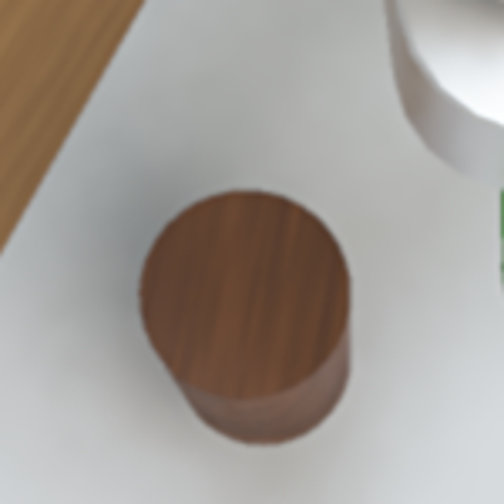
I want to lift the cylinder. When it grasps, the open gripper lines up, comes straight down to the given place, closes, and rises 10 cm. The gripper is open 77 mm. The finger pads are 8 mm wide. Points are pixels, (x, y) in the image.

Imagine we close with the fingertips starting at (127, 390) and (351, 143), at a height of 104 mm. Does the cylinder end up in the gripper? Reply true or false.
false
